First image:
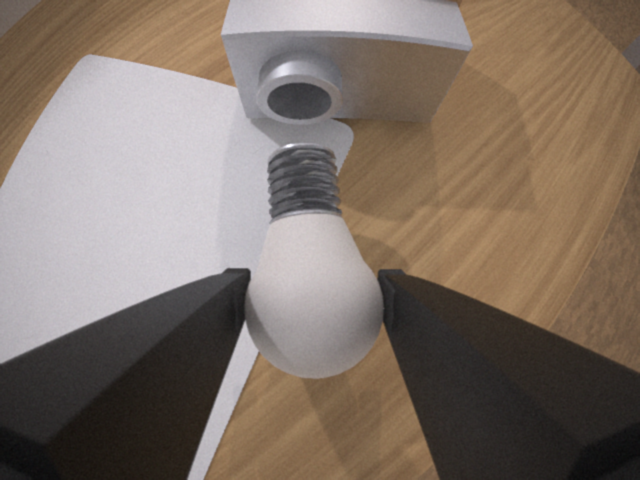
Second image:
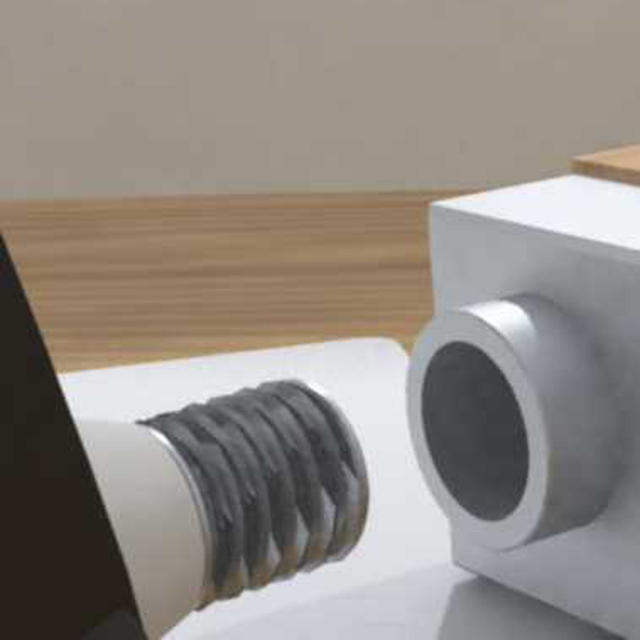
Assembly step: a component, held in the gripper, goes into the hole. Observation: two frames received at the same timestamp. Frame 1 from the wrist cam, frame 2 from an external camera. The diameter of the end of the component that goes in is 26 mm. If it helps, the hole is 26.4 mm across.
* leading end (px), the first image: (301,157)
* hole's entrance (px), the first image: (299,102)
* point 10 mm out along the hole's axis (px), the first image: (298,122)
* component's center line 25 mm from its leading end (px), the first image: (306,222)
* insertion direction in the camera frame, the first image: [0.00, -0.98, 0.22]
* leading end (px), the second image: (314,467)
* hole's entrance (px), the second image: (473,431)
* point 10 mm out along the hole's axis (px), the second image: (414,448)
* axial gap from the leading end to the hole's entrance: 26.8 mm
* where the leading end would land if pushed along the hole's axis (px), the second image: (478,421)
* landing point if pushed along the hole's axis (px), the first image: (302,99)

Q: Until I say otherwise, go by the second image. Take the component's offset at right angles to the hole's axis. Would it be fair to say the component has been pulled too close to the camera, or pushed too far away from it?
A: pulled

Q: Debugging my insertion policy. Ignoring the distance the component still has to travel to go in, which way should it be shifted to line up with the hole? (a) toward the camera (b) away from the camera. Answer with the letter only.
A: b

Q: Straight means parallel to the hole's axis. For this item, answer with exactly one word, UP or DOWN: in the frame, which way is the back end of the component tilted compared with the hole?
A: DOWN

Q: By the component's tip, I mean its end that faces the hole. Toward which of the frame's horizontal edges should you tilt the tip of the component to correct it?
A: Toward the bottom edge

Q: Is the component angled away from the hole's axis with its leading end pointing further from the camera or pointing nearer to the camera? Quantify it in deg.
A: further, 5°

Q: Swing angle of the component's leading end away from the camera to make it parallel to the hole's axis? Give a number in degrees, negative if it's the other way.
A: -5

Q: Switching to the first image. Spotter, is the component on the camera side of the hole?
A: Yes

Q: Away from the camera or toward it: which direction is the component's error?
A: Toward the camera.
